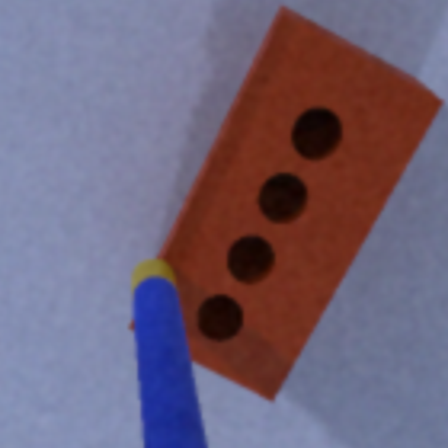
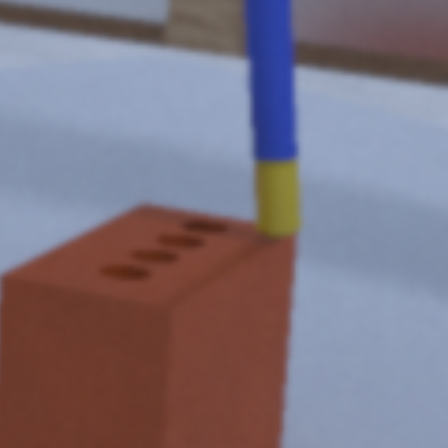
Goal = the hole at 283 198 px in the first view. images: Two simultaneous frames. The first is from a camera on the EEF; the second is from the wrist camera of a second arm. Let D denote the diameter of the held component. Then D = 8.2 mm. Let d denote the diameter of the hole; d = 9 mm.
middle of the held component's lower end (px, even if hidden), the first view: (152,279)
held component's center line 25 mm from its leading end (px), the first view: (157,317)
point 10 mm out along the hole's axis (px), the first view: (283,208)
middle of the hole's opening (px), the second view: (153,256)
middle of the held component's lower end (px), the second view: (279,232)
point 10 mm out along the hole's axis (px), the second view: (157,200)
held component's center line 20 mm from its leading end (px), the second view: (273,124)
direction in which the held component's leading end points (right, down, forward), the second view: [0.07, 0.99, 0.15]
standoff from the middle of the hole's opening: 1.6 mm
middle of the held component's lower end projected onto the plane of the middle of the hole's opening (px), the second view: (278,241)
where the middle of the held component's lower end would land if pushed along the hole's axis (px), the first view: (153,277)
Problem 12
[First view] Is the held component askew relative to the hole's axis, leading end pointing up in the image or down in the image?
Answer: up
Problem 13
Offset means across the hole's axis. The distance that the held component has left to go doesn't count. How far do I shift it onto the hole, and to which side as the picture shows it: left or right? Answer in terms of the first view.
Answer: 23.1 mm to the right
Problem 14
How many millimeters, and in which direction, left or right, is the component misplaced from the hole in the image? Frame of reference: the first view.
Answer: 23.1 mm, left
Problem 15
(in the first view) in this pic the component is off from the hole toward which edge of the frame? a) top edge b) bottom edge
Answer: b
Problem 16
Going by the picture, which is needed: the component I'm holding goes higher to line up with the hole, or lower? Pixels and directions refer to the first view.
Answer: higher
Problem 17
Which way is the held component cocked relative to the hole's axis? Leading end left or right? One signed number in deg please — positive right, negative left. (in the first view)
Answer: -7
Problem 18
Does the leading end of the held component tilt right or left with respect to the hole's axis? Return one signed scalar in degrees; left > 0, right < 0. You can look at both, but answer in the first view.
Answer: 7
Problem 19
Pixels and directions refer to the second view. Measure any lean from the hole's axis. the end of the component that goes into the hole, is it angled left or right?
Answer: right
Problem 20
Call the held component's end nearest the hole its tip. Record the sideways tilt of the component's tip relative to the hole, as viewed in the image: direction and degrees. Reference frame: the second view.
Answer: Right, 7°
